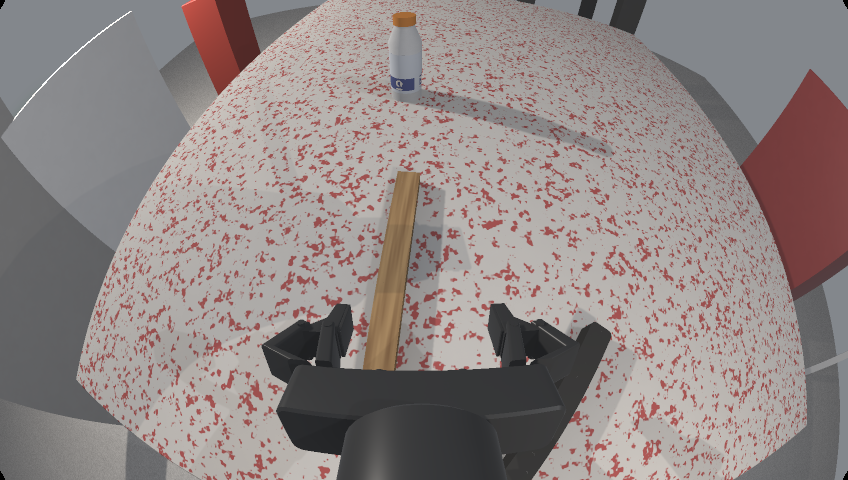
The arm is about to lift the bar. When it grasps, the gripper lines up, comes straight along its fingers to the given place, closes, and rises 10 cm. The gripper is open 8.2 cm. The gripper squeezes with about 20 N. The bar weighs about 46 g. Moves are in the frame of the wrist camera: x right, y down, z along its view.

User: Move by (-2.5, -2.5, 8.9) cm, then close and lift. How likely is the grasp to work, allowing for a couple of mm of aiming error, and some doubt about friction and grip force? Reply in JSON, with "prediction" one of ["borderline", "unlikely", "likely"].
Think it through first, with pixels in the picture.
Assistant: Open fingertips: (347, 264) and (439, 264)
Their height above the table: 1.3 cm
Way in: clear.
The fingers overlap it by 1.3 cm from their tips.
Width at the pads: 2.5 cm
Once gripped, the pads press on it about 5° from head-on.
Weight: about 46 g
Center of mass: (394, 266)
The pads can hold that.
Answer: {"prediction": "likely"}
